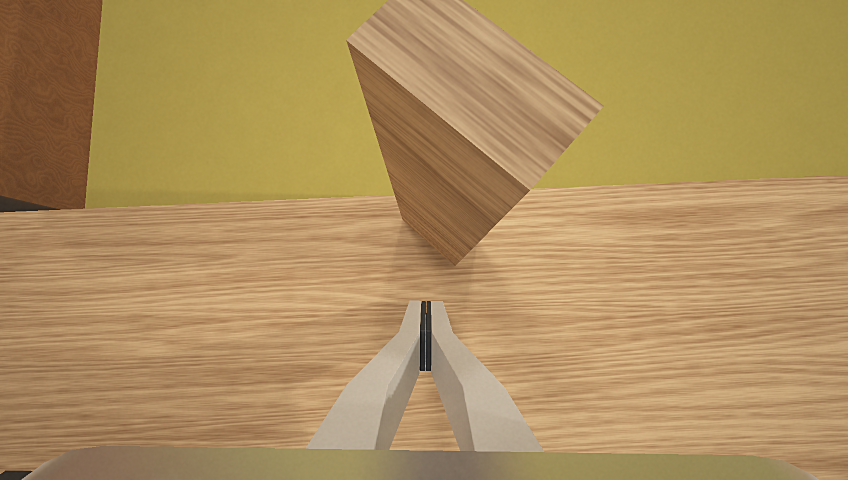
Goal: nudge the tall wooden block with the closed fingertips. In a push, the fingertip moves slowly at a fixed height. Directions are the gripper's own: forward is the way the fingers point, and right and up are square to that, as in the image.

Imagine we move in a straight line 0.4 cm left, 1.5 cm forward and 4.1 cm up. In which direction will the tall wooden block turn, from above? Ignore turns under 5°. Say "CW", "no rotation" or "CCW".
CW

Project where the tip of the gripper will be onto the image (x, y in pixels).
(417, 215)

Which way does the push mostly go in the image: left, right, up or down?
up

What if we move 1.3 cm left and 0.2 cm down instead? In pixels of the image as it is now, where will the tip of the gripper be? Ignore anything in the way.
(395, 322)

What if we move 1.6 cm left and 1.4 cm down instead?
(388, 348)

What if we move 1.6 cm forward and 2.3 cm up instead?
(426, 254)

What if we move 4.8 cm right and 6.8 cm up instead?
(555, 148)

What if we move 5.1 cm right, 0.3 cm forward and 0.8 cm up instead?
(549, 299)

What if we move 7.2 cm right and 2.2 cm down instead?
(596, 368)
